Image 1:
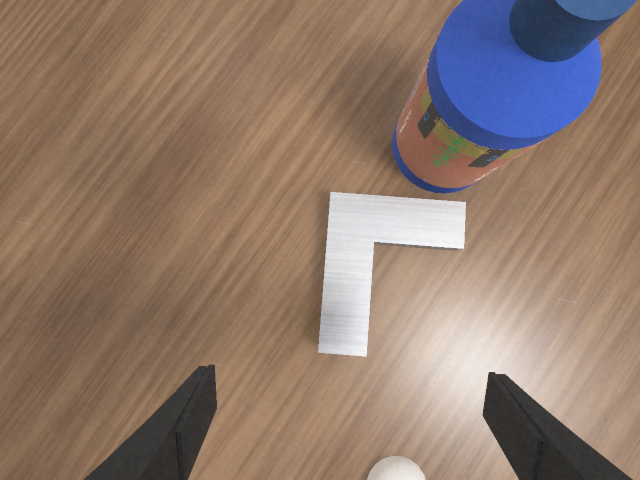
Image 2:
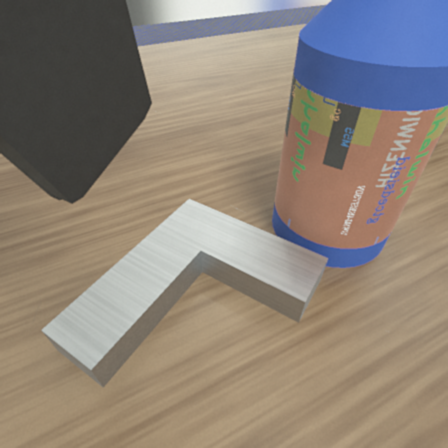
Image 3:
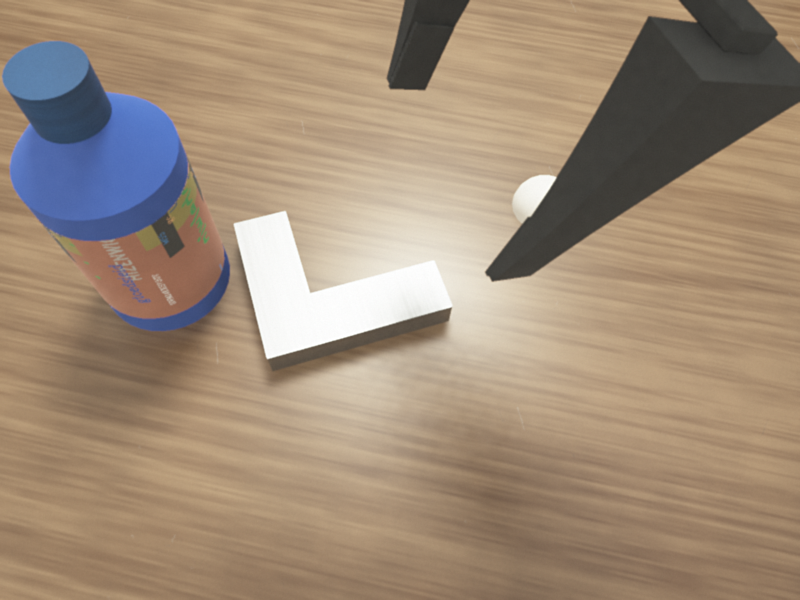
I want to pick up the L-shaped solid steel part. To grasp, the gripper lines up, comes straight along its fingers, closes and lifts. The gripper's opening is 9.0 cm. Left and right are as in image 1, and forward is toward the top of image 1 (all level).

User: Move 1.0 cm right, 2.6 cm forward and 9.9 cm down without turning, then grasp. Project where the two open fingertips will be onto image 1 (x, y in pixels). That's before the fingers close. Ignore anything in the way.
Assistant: (280, 295) and (430, 299)

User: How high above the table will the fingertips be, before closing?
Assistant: 1.1 cm

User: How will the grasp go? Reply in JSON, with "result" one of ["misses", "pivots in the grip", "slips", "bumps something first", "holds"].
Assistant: {"result": "holds"}

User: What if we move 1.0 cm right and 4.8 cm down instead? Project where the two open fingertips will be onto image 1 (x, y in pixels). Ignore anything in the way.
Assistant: (266, 357) and (462, 362)

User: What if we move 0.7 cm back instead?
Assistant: (215, 407) and (485, 414)

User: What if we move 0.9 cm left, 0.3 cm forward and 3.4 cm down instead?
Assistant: (217, 357) and (430, 363)

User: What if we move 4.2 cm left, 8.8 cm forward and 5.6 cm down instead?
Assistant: (168, 175) and (347, 178)
